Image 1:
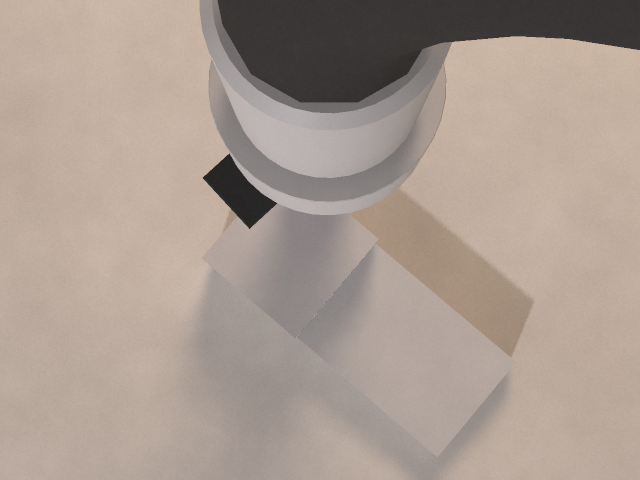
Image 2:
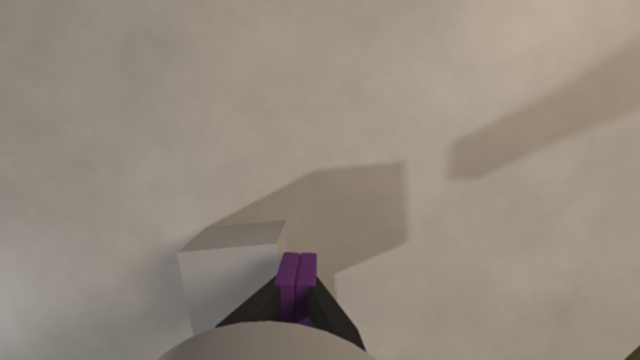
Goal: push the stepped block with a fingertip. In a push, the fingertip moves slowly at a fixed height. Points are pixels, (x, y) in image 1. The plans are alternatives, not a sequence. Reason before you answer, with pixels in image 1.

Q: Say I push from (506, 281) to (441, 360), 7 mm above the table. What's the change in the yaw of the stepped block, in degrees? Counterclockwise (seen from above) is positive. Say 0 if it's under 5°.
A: Center of mass: (333, 287)
Looking along the push, its line passes 57 mm left of the center of mass.
Pushing on the left turns it clockwise.
Answer: -19

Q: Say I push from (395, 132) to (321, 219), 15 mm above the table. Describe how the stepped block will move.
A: Center of mass: (333, 287)
Looking along the push, its line passes 23 mm right of the center of mass.
Pushing on the right turns it counterclockwise.
Answer: It slides, and turns counterclockwise by about 10° (seen from above).

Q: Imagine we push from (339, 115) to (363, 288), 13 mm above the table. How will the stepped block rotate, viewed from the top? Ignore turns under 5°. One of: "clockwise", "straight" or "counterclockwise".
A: Center of mass: (333, 287)
Looking along the push, its line passes 13 mm left of the center of mass.
Pushing on the left turns it clockwise.
Answer: clockwise

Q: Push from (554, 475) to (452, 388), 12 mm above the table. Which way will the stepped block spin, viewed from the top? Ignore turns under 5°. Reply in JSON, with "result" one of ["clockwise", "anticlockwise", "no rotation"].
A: Center of mass: (333, 287)
The line of the push goes through the center of mass.
That leaves almost no lever to turn it.
Answer: {"result": "no rotation"}

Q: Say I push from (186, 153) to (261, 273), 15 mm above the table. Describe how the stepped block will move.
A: Center of mass: (333, 287)
Looking along the push, its line passes 23 mm right of the center of mass.
Pushing on the right turns it counterclockwise.
Answer: It slides, and turns counterclockwise by about 10° (seen from above).

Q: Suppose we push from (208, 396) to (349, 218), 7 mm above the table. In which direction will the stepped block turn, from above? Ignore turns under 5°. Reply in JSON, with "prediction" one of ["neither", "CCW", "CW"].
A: Center of mass: (333, 287)
Looking along the push, its line passes 14 mm left of the center of mass.
Pushing on the left turns it clockwise.
Answer: {"prediction": "CW"}

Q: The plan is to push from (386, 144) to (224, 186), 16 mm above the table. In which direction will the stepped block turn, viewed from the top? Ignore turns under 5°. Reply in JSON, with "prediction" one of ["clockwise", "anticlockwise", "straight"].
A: Center of mass: (333, 287)
Looking along the push, its line passes 55 mm right of the center of mass.
Pushing on the right turns it counterclockwise.
Answer: {"prediction": "anticlockwise"}

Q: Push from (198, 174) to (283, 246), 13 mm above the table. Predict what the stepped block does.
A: Center of mass: (333, 287)
The line of the push goes through the center of mass.
That leaves almost no lever to turn it.
Answer: It slides along with almost no turn.
